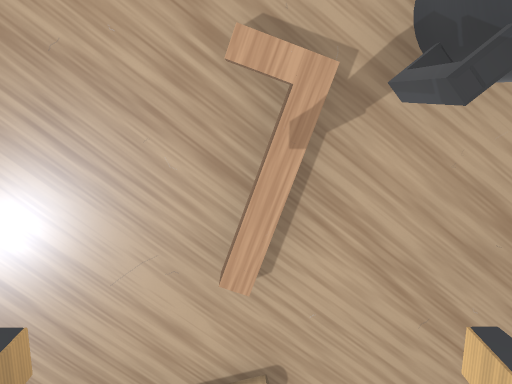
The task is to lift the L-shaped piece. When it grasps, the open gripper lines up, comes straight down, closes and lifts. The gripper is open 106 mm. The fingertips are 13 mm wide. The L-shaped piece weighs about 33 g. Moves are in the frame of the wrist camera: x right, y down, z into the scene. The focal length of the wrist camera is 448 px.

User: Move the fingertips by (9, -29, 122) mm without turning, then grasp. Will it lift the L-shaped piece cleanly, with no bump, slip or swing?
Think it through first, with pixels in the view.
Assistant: Open fingertips: (166, 210) and (370, 210)
Their height above the table: 16 mm
Way in: clear.
The fingers overlap it by 4 mm from their tips.
Width at the pads: 21 mm
Once gripped, the pads press on it head-on.
Weight: about 33 g
Center of mass: (272, 151), 30 mm horizontally from the middle of where it's gripped
The pads can hold that.
Answer: Yes
